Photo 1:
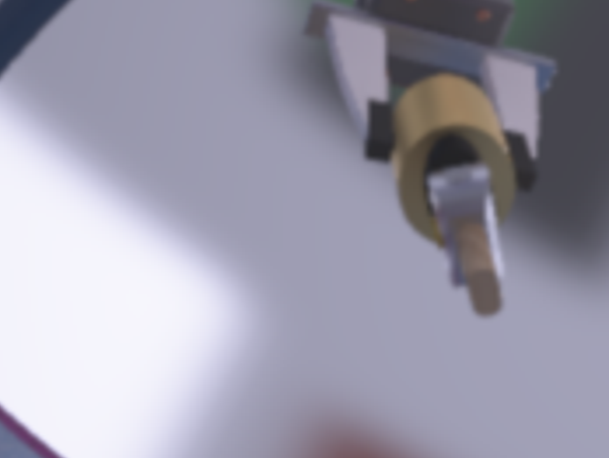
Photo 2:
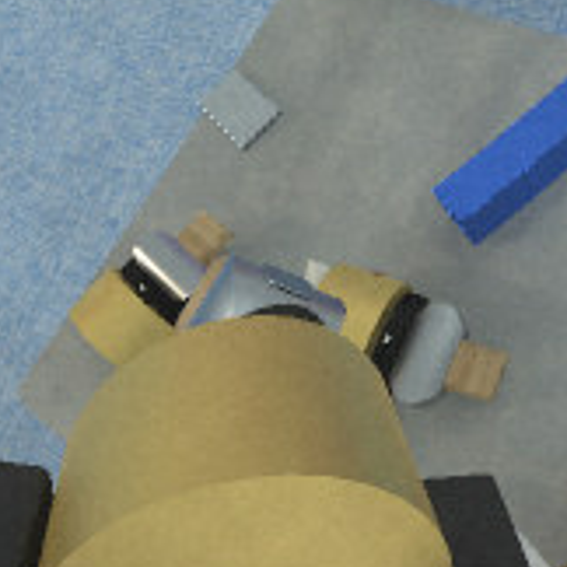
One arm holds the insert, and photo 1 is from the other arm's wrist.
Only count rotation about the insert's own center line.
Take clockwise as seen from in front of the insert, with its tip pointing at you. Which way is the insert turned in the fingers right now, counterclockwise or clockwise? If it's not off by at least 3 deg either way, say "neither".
Counterclockwise
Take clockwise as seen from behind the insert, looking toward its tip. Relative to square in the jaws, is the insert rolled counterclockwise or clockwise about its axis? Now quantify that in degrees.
Clockwise, 26 deg
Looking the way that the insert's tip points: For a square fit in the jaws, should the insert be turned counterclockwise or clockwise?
Counterclockwise
